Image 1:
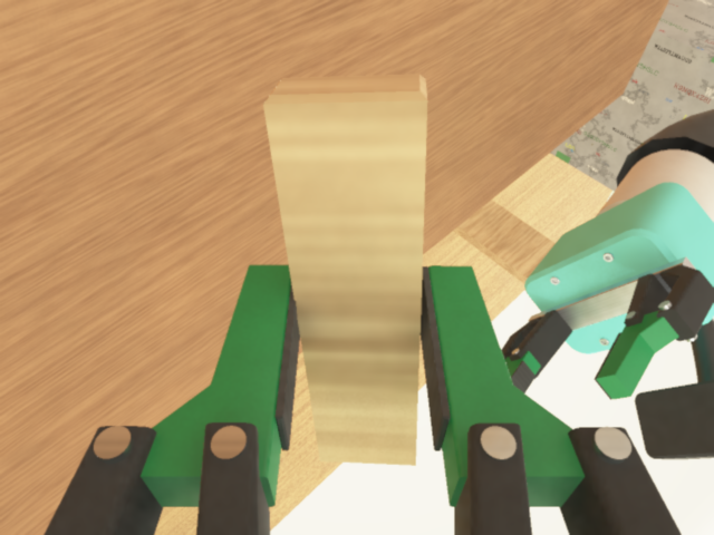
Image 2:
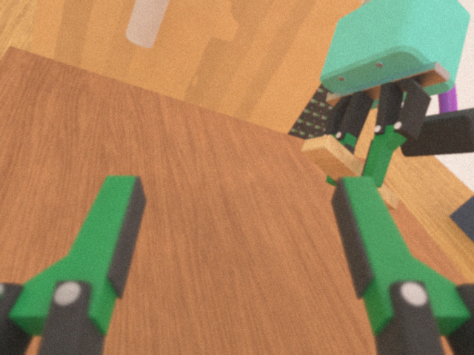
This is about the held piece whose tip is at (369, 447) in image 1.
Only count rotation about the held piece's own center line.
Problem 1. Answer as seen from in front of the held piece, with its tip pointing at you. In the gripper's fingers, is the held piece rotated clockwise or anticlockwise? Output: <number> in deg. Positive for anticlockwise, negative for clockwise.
5
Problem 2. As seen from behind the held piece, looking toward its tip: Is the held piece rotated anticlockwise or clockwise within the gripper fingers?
Clockwise
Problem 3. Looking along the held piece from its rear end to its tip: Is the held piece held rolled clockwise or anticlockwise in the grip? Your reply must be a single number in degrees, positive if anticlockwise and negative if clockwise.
-5
